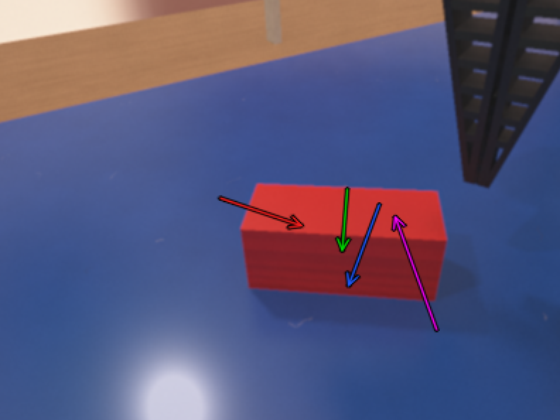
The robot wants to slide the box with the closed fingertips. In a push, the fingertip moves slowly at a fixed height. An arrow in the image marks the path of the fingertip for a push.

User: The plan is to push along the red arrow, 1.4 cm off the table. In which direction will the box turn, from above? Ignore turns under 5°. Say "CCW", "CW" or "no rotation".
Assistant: no rotation

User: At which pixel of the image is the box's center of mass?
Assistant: (342, 240)

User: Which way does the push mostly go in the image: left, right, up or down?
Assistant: right

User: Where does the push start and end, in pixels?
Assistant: From (220, 198) to (301, 225)
